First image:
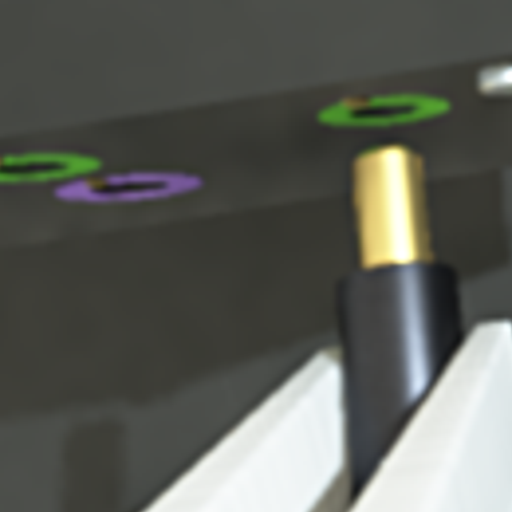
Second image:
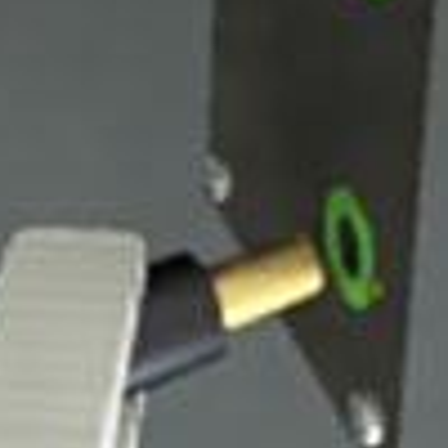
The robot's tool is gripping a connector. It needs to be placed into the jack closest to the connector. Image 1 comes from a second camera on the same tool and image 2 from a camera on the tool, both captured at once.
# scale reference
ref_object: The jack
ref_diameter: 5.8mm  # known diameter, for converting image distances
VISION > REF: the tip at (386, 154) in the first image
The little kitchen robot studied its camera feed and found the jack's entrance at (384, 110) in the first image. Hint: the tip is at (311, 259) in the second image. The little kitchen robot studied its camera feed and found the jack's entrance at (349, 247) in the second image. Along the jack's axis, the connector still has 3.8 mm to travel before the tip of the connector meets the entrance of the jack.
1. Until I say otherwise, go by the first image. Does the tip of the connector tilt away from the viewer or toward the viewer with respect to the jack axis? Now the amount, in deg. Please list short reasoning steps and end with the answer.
If it were straight, the connector would be seen about 80° from end-on
It's seen about 68° from end-on
Its tail end leans 80 - 68 = 12° toward the viewer, so its tip points away from the viewer
Answer: 12° away
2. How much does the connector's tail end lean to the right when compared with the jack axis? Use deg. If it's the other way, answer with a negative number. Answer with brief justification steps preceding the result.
Tip at (386, 154)
20 mm back along its center line: (407, 388)
If it were straight, that would be at (409, 395)
The difference has a component of 1.4 px to the left
At about 13.13 px/mm, that's 1.4 / 13.13 = 0.1 mm
Its tail end leans asin(0.1 / 20) = 0° that way
Answer: 0
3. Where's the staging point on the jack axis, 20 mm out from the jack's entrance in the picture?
(407, 348)
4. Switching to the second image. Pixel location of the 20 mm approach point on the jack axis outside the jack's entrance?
(128, 292)
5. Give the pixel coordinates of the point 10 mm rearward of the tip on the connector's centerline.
(210, 300)
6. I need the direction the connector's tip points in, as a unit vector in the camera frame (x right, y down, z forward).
[0.82, -0.22, 0.52]
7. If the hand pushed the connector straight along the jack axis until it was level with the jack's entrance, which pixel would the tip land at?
(351, 251)
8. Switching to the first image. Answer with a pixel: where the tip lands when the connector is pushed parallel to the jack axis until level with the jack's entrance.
(382, 109)
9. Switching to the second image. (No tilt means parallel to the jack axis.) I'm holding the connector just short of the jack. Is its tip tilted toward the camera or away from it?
Away from the camera.
